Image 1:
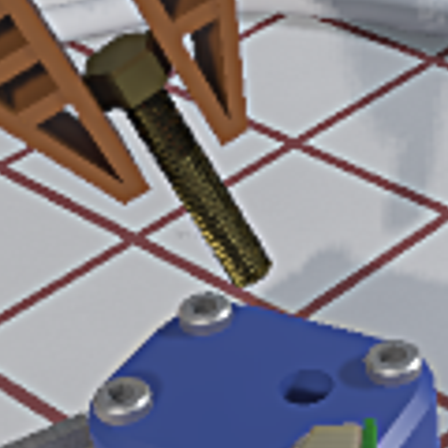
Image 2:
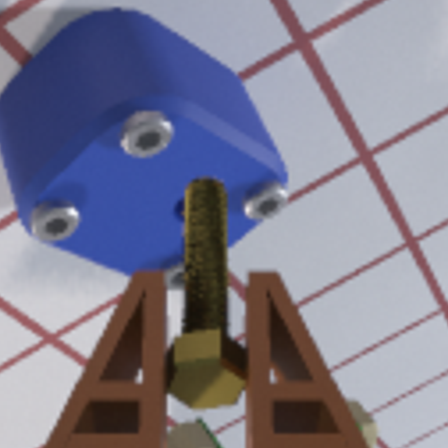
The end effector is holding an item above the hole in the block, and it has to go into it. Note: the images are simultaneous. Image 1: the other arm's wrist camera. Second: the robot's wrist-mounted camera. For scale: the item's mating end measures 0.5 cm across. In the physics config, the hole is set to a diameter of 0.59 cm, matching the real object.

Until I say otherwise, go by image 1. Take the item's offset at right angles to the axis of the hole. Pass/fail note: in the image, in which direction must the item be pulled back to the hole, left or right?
Right

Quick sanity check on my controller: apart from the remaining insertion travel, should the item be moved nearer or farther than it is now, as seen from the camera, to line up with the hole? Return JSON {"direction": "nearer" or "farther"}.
{"direction": "nearer"}

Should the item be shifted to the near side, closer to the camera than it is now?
Yes

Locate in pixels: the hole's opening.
x=306, y=386

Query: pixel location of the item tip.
x=252, y=273

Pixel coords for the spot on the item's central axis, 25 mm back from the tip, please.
x=132, y=81

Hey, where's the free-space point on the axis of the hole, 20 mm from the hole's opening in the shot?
x=282, y=227

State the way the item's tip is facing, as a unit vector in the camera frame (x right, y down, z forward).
[0.39, 0.69, 0.62]

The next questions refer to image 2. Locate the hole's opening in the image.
x=194, y=207

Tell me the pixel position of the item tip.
x=205, y=191

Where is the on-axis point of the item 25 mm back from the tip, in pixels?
x=205, y=361

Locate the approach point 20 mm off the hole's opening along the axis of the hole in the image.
x=248, y=331

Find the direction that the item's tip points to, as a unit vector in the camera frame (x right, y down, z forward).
[0.00, -0.78, 0.62]

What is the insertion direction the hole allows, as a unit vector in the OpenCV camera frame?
[-0.32, -0.81, 0.49]

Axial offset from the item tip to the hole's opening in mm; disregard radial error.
7.5 mm

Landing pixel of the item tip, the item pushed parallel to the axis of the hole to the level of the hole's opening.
x=185, y=146

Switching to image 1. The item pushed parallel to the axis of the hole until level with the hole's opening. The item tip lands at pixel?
x=261, y=328

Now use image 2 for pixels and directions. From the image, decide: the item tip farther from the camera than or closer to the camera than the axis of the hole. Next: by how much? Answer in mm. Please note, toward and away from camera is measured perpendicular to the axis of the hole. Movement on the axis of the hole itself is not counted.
Closer, 11.6 mm

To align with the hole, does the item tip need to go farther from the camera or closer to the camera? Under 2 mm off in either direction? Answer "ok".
Farther
